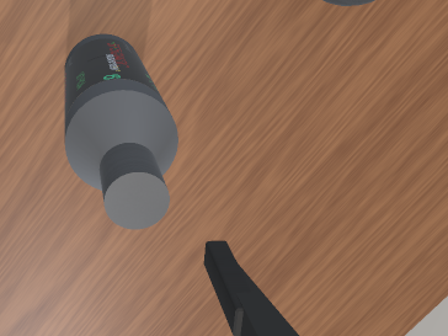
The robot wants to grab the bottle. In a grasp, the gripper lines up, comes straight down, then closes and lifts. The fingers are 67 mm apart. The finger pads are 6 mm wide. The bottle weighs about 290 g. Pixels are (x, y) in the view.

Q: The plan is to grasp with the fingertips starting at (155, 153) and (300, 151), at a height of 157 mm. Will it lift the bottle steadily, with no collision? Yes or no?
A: No
